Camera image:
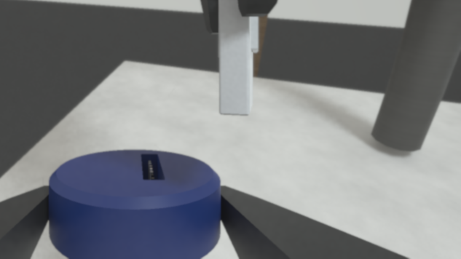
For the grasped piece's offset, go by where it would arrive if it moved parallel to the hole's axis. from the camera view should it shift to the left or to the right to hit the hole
to the left
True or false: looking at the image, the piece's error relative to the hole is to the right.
True
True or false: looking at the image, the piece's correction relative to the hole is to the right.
False
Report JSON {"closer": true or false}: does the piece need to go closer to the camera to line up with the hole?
{"closer": false}
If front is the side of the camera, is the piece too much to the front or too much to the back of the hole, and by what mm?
Too much to the front, 20.3 mm.
